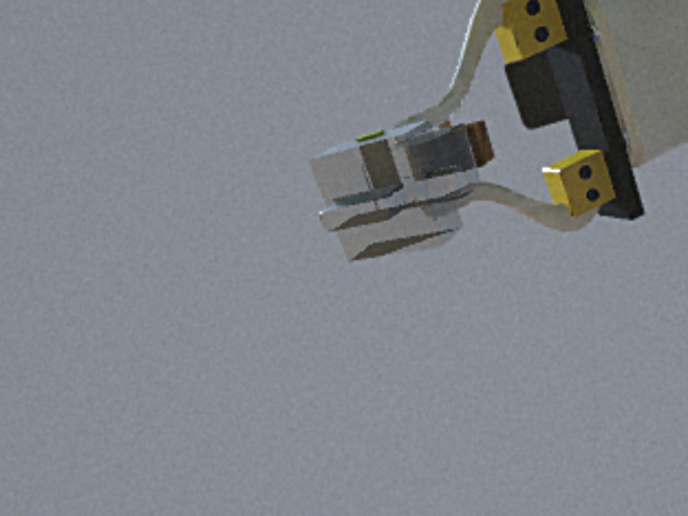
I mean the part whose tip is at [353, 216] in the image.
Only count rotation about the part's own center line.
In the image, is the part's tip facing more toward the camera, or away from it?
toward

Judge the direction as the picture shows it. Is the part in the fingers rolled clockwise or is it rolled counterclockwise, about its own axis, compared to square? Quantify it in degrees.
clockwise, 5°
